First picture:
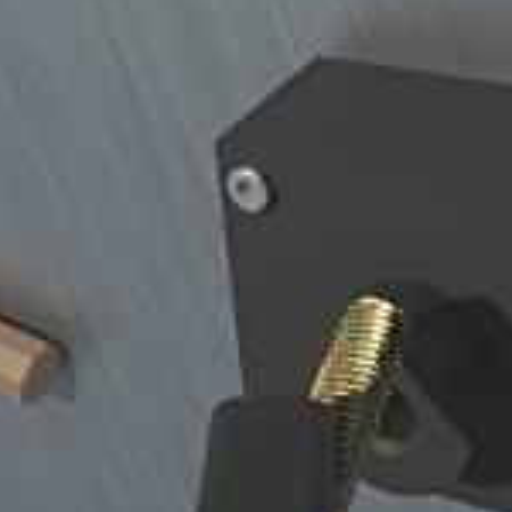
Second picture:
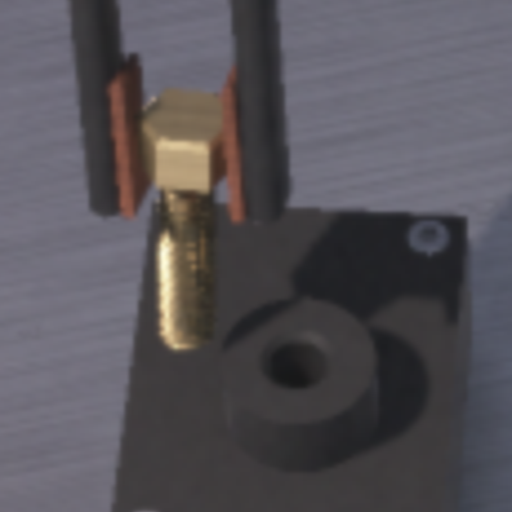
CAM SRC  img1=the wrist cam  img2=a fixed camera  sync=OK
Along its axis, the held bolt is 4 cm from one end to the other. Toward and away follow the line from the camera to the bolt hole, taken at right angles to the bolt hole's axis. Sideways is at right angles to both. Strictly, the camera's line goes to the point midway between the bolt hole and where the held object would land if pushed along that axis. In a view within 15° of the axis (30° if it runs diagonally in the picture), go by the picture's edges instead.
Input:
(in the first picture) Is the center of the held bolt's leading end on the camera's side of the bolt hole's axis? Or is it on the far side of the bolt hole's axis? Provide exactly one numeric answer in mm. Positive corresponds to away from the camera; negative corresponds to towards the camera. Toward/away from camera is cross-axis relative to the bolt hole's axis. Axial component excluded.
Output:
-14.4

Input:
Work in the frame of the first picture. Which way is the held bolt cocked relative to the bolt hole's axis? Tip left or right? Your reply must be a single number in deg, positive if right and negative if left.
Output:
-11.4

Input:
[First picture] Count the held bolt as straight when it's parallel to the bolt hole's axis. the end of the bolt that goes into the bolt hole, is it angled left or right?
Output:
left
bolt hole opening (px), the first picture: (381, 418)
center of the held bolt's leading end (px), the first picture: (377, 323)
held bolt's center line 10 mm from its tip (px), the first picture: (354, 384)
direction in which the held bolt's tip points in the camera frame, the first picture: [0.27, -0.41, 0.87]
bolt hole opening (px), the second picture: (297, 360)
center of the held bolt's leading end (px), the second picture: (187, 332)
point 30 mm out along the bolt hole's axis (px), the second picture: (283, 232)
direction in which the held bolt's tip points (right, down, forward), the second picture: [-0.12, 0.63, 0.76]
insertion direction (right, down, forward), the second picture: [-0.05, 0.48, 0.88]
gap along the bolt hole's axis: 2.9 mm
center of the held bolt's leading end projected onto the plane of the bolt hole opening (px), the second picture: (189, 344)
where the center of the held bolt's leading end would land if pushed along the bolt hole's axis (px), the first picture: (388, 310)

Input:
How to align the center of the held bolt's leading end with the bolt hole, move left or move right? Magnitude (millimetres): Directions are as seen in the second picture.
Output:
right, 15.1 mm

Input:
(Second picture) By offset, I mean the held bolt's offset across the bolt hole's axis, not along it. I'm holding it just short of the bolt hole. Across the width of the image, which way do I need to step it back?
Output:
To the right.
